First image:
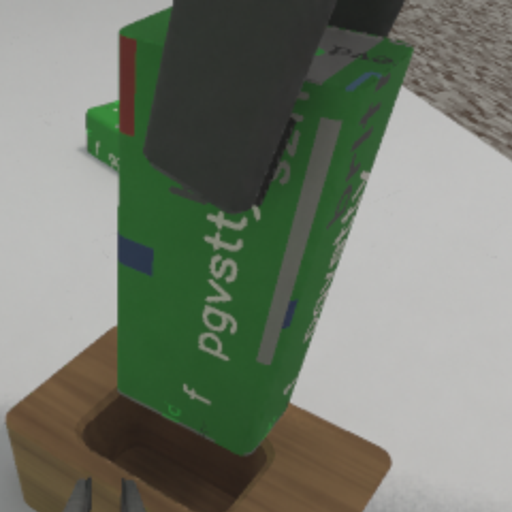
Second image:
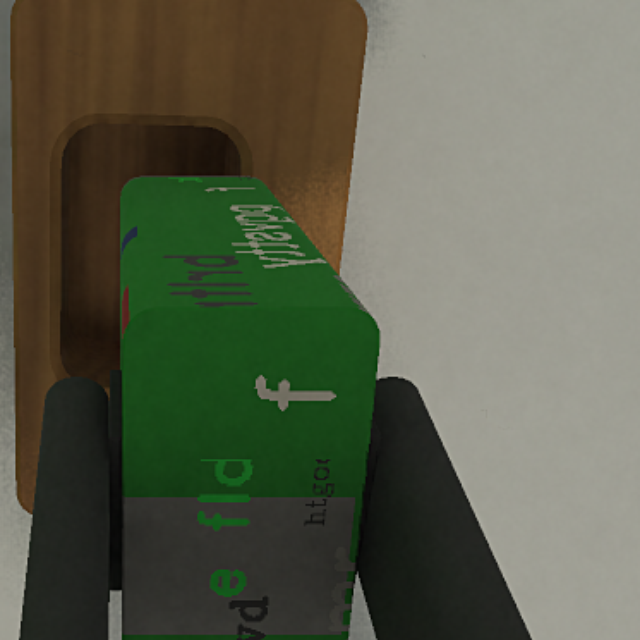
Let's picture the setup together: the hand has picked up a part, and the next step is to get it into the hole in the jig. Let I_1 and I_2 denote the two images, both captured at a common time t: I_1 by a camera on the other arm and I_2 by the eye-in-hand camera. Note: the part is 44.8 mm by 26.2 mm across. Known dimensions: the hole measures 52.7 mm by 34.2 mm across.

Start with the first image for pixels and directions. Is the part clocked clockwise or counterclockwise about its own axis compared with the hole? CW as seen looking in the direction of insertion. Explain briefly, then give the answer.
Across its tip, its midline runs from [137, 366] to [270, 431]
Matched to the hole, that would run from [139, 365] to [269, 432]
So it's rolled about 2° counterclockwise
=> Counterclockwise
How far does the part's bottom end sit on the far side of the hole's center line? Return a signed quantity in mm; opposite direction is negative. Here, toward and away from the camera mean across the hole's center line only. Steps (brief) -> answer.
The first image: tip at [200, 397], hole at [173, 440]
The second image: tip at [191, 300], hole at [147, 266]
Let g be the gap along the axis, d the offset away from the first image's camera, and s the offset to the right in the first image
s ≈ 6.2 mm
In the first image it looks 13.2 mm out along the axis: 0.67 g + 0.74 d - 0.02 s = 13.2
In the second image it looks 7.5 mm across the axis (right is positive): 0.94 d + 0.35 s = 7.5
Solving: g = 13.6 mm, d = 5.7 mm
=> +5.7
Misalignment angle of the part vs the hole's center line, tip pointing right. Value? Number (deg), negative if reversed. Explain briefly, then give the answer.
Tip at [200, 397]
50 mm back along its center line: [230, 224]
If it were straight, that would be at [230, 225]
The difference has a component of 0.6 px right
At about 4.68 px/mm, that's 0.6 / 4.68 = 0.1 mm
Its tail end leans asin(0.1 / 50) = 0° that way
=> 0
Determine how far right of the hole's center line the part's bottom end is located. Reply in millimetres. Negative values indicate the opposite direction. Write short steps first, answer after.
Tip at [200, 397], hole at [173, 440]
Gap along the axis ≈ 13.5 mm
Pushed straight in, it lands at [195, 429]
Its miss has a component of 20.1 px right
Scale that way ≈ 3.26 px/mm
Offset = 20.1 / 3.26 = 6.2 mm
=> +6.2
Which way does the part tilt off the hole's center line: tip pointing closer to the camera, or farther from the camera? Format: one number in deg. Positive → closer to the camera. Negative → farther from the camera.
0
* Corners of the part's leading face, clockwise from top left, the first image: [112, 390], [161, 344], [291, 404], [247, 460]
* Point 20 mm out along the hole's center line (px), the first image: [179, 391]
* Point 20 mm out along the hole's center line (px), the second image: [149, 294]
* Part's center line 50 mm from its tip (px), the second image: [216, 400]
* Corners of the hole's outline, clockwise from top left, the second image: [60, 123], [245, 128], [225, 395], [59, 390]
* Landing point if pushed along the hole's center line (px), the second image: [187, 281]
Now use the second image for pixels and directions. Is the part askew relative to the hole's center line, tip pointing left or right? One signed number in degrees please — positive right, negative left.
0
